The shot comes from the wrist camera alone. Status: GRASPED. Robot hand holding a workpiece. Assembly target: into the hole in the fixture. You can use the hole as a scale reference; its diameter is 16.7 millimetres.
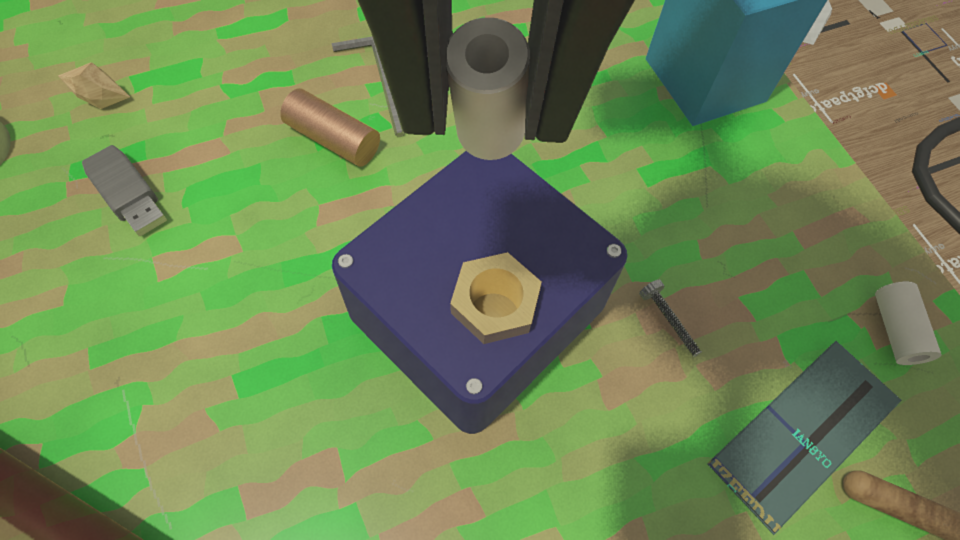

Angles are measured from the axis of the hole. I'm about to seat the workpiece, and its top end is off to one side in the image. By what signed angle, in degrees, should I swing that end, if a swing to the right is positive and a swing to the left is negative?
3°
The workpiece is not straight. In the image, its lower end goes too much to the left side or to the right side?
right
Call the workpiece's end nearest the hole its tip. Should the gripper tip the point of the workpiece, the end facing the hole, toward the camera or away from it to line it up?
Toward the camera
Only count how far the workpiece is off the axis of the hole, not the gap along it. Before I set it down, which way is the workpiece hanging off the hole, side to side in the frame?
Left
